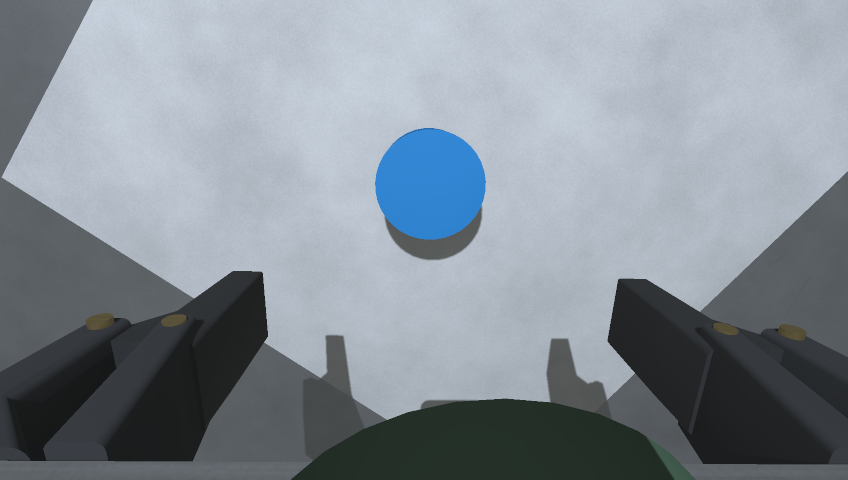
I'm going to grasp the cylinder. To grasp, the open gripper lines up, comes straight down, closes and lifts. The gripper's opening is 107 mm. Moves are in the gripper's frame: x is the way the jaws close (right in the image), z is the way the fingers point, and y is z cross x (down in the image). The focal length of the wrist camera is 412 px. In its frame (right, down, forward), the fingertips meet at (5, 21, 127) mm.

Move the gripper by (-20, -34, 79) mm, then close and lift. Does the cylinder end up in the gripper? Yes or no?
Yes

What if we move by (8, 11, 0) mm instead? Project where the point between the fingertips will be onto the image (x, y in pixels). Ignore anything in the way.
(465, 339)

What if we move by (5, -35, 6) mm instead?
(460, 192)
